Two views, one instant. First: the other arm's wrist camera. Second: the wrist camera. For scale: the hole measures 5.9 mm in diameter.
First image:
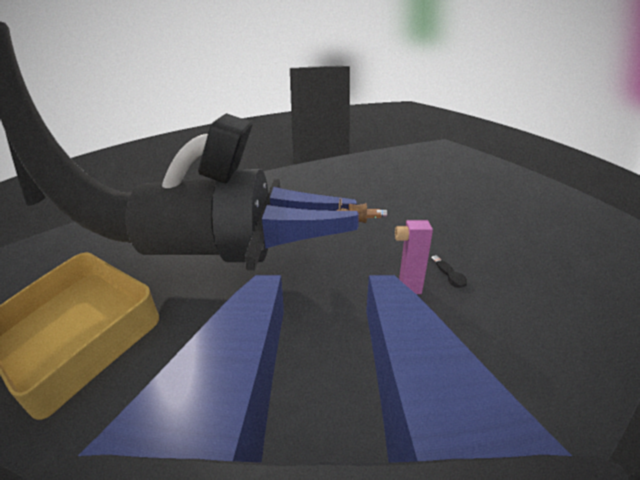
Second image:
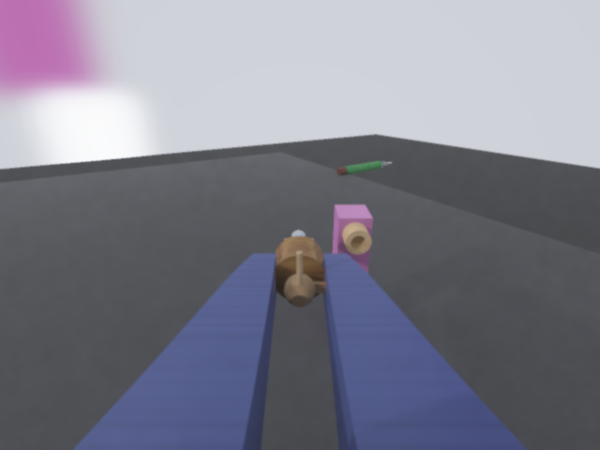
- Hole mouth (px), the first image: (396, 233)
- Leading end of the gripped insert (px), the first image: (386, 213)
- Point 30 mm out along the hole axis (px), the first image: (355, 233)
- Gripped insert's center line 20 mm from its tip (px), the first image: (361, 213)
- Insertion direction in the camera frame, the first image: [1.00, -0.01, -0.01]
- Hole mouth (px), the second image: (358, 242)
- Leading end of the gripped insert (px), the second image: (298, 236)
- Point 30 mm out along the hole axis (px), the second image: (375, 287)
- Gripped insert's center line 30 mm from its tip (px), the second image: (299, 281)
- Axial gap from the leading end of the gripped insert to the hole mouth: 4 mm
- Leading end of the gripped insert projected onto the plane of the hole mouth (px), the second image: (298, 231)
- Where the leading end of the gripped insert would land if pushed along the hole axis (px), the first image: (391, 213)
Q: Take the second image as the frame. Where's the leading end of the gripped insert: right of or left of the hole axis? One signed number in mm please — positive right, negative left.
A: -21
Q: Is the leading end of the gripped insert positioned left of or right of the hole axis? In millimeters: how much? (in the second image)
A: Left, 21 mm
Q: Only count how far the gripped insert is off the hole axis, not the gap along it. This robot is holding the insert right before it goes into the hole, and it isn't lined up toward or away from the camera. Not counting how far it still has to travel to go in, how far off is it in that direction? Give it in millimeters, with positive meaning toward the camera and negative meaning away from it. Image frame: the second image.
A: +10 mm
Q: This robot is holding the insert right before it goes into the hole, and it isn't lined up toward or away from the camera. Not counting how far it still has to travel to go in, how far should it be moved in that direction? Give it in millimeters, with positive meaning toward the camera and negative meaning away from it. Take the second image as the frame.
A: -10 mm
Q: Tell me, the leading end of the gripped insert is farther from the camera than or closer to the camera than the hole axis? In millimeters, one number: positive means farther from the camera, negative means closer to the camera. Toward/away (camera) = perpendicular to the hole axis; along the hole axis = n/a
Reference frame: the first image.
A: 18
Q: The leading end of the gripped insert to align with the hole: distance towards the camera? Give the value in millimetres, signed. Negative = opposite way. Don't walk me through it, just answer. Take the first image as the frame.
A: 18
